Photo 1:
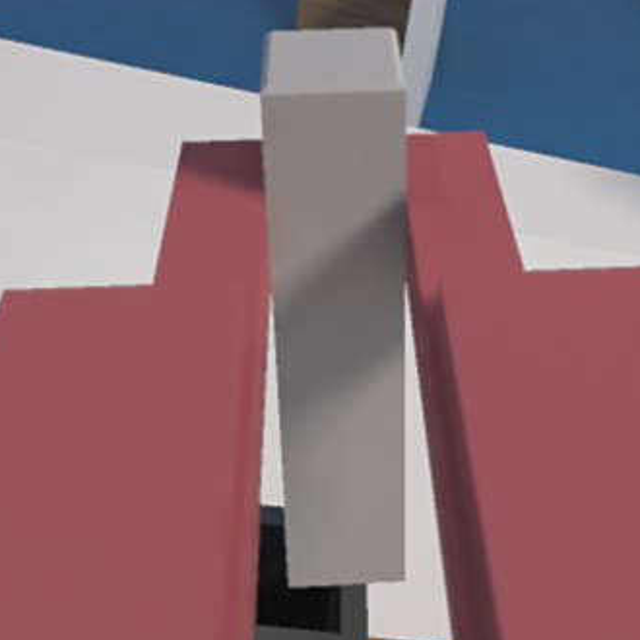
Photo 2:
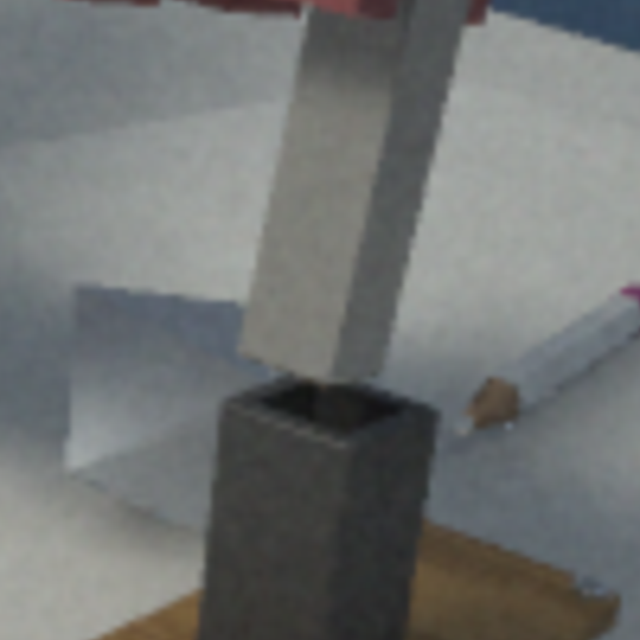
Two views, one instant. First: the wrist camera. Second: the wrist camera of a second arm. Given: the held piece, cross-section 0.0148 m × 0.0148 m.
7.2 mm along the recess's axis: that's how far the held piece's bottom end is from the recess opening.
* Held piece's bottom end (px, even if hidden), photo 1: (345, 540)
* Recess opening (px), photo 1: (282, 574)
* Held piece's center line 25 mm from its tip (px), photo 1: (341, 394)
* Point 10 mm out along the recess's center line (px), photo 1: (291, 521)
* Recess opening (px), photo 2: (332, 404)
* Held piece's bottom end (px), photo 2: (308, 368)
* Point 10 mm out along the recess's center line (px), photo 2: (341, 336)
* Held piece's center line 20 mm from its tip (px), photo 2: (341, 222)
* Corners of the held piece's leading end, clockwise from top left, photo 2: (243, 357), (293, 351), (373, 378), (325, 386)
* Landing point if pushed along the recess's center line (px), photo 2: (302, 417)
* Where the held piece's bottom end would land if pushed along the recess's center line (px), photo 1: (338, 578)
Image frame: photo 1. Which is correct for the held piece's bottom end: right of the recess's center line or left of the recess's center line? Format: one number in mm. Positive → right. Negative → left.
+8
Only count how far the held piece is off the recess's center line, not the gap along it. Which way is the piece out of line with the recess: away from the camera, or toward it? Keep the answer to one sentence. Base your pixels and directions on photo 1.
It is out of line away from the camera.
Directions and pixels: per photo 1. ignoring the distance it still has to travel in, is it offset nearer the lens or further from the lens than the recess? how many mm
further from the lens, 1 mm
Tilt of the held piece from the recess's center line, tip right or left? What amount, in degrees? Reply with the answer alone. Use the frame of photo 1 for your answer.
9 deg right
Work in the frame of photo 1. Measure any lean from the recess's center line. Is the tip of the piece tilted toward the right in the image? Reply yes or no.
yes
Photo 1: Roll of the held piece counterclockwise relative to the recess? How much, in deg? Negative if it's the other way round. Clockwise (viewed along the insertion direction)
+2
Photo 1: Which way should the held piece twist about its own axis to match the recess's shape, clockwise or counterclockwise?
Clockwise
